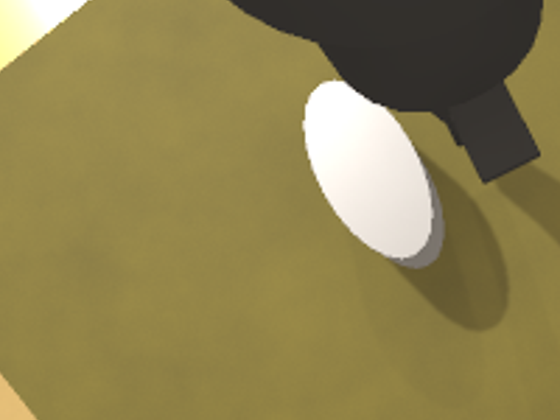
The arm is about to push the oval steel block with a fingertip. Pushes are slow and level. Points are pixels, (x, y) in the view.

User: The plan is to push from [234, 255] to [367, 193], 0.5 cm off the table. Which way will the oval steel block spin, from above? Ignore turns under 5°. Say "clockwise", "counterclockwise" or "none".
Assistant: none
